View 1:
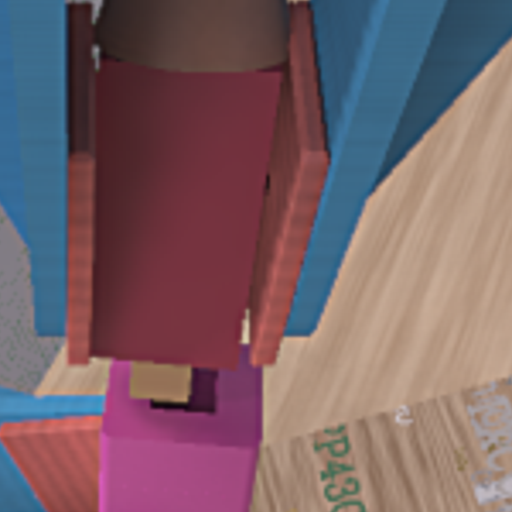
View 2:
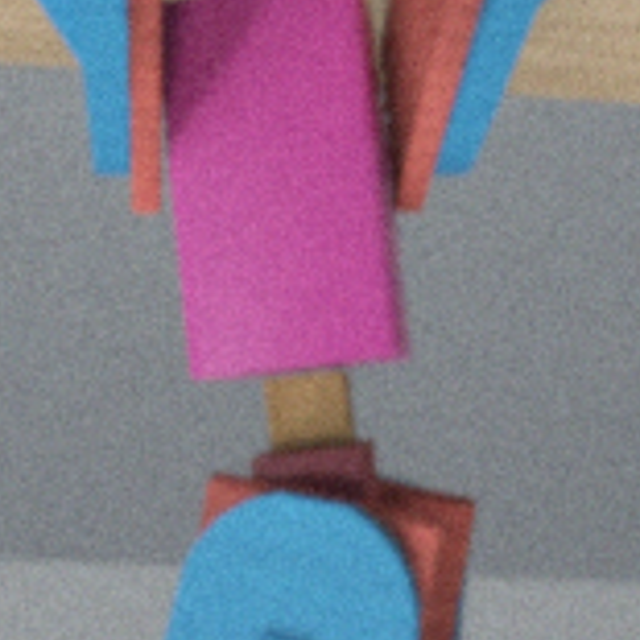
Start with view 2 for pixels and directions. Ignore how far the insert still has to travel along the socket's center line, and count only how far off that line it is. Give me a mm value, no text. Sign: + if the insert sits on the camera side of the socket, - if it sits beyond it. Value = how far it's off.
2.1
